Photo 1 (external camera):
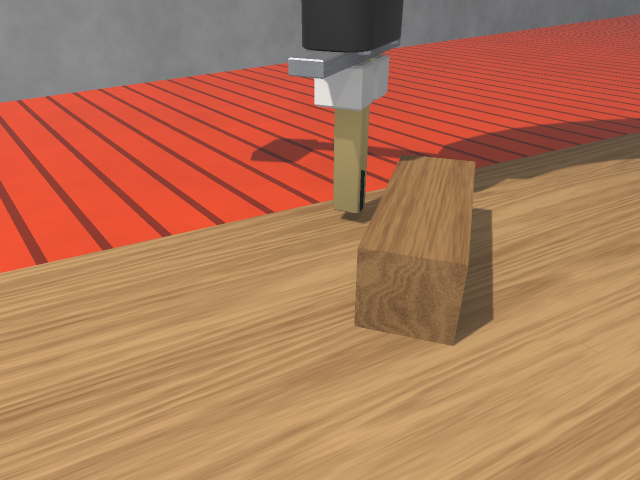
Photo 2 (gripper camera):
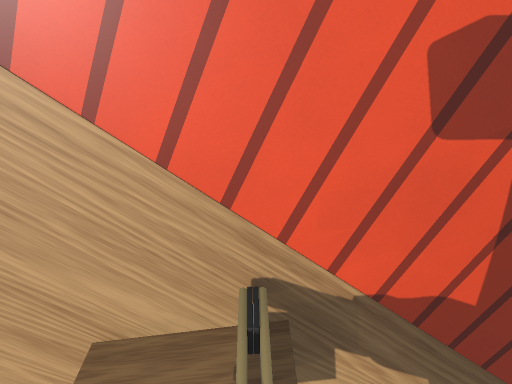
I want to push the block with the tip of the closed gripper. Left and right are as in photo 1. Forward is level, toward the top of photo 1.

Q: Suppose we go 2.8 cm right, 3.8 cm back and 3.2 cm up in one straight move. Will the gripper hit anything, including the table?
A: Yes
